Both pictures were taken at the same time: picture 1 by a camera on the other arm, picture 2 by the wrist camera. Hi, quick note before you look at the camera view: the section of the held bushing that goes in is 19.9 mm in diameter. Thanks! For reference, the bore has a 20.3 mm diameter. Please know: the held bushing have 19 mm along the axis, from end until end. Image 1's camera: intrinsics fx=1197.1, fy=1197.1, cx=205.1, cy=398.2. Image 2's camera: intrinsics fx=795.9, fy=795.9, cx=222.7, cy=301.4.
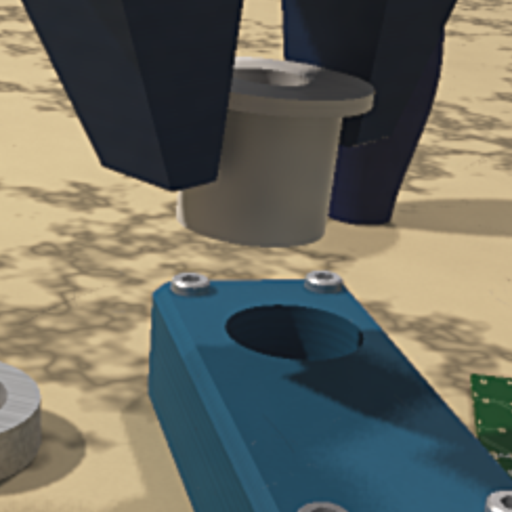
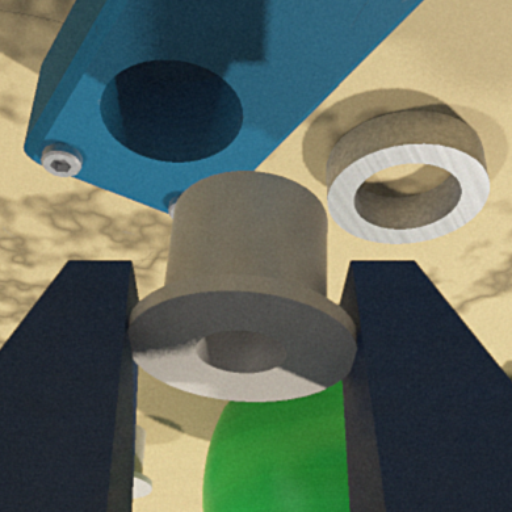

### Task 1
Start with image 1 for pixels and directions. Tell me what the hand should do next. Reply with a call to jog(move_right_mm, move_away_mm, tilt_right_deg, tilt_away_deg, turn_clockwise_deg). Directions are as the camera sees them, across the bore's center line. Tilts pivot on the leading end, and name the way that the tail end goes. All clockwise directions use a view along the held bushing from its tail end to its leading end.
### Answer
jog(7.4, 8.7, -2, -1, 0)
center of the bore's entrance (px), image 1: [294, 331]
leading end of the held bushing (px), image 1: [250, 222]
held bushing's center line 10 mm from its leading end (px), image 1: [259, 148]
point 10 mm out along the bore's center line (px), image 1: [300, 266]
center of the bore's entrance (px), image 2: [171, 115]
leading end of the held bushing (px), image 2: [250, 222]
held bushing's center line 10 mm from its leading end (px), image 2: [245, 287]
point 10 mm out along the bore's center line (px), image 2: [166, 169]
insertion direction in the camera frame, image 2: [0.04, -0.86, 0.51]
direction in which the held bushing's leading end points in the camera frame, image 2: [0.07, -0.85, 0.52]
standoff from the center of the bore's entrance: 19 mm
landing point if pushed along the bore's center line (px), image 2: [252, 116]
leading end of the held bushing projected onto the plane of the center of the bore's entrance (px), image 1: [239, 350]
